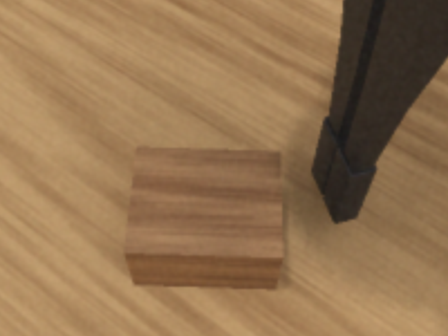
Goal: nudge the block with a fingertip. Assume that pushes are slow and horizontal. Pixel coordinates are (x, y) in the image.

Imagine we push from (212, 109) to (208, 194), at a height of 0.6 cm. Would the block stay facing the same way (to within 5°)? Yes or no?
Yes
